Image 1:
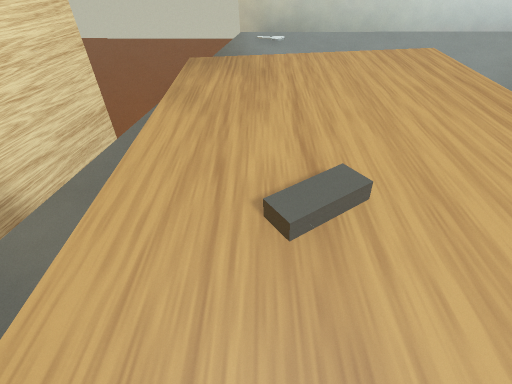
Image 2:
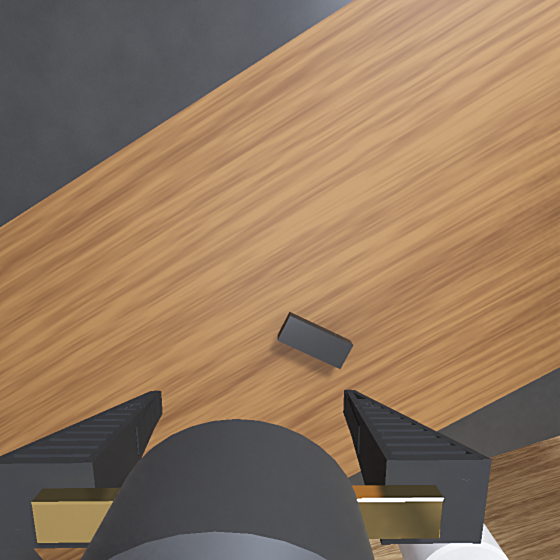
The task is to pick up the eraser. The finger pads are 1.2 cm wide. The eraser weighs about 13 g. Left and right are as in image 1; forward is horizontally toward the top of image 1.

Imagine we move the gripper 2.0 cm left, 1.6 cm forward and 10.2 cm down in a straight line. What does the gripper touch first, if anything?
Nothing
